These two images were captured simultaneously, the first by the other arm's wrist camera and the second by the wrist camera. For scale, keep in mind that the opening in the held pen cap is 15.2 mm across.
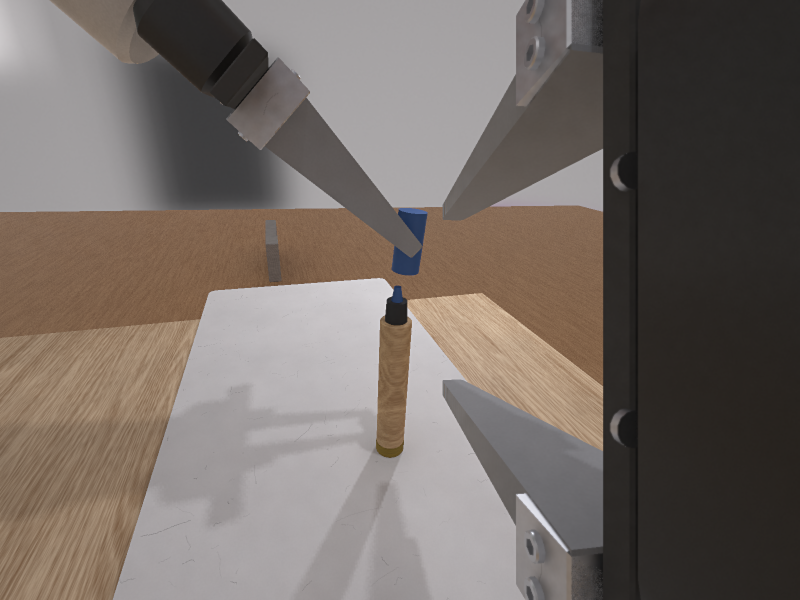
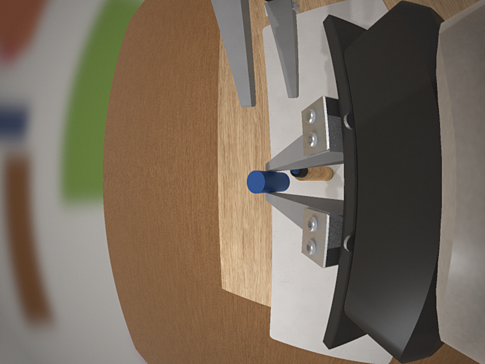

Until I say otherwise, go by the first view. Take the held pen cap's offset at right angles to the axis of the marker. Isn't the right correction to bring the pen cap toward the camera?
Yes

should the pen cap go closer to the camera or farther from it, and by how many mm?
closer to the camera, 13 mm

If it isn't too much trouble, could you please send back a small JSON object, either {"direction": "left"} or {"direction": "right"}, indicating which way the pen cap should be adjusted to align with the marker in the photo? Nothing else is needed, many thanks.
{"direction": "left"}

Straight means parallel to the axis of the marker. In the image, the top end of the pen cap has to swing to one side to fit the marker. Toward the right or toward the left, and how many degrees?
Toward the left, 4°

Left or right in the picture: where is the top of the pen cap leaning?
Right

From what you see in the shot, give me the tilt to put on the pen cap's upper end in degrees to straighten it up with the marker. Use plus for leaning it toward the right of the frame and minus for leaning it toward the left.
-4°
